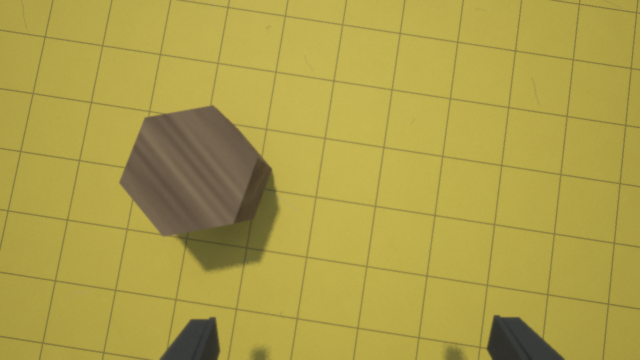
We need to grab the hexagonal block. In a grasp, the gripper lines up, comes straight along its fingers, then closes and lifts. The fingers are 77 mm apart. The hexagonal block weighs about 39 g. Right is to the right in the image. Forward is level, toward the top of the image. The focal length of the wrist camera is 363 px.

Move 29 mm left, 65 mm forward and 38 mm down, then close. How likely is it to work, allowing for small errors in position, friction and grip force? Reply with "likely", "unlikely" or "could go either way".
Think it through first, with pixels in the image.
Open fingertips: (175, 132) and (367, 131)
Their height above the table: 24 mm
Way in: a finger hits the hexagonal block at (152, 162).
Answer: unlikely

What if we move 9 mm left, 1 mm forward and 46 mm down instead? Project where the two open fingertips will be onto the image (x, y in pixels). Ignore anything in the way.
(227, 292) and (415, 291)

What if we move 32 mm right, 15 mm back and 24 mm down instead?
(329, 352) and (550, 350)

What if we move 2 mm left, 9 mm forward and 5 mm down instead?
(216, 297) and (474, 295)

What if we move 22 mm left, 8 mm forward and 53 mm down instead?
(202, 271) and (381, 270)

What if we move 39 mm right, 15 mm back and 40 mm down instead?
(345, 335) and (542, 334)
